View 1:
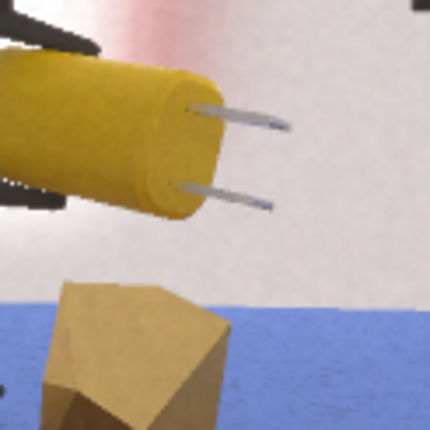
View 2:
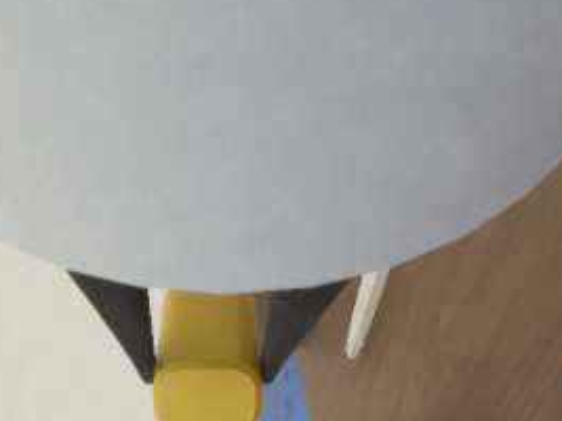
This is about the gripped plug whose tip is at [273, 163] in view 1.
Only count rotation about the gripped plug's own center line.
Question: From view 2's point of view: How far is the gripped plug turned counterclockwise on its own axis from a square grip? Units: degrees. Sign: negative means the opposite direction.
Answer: 0.0
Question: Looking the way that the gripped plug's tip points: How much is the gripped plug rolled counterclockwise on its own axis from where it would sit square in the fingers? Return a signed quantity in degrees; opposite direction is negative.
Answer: 0.0
